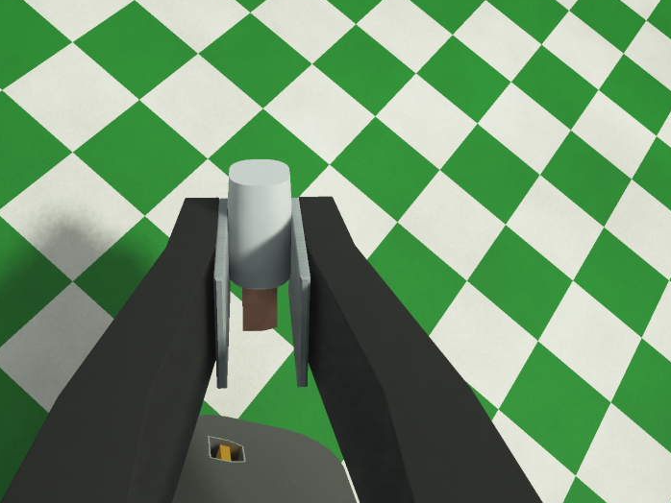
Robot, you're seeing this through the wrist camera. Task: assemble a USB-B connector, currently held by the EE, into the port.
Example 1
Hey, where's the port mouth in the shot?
(226,450)
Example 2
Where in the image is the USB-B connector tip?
(259,321)
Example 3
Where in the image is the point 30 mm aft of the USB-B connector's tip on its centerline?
(259,194)
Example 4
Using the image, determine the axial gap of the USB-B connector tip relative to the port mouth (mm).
30 mm
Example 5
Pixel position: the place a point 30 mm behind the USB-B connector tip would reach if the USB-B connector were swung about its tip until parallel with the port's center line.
(301,190)
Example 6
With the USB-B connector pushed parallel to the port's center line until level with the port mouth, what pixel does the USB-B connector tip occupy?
(220,443)
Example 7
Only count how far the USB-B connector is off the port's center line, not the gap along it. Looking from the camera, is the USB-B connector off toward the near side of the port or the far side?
Far side
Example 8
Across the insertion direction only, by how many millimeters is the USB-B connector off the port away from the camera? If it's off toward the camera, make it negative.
+2 mm
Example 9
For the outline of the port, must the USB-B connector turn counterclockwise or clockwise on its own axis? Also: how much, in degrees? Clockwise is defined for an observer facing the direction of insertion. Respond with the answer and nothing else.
counterclockwise, 3 deg
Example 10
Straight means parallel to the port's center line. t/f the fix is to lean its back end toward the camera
false
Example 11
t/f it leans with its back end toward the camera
true
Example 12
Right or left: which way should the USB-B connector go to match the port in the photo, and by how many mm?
Right, 2 mm
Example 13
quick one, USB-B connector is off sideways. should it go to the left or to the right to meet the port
to the right
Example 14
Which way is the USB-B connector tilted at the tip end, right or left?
Right
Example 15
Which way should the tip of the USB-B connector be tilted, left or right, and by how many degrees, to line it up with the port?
Left, 15 degrees
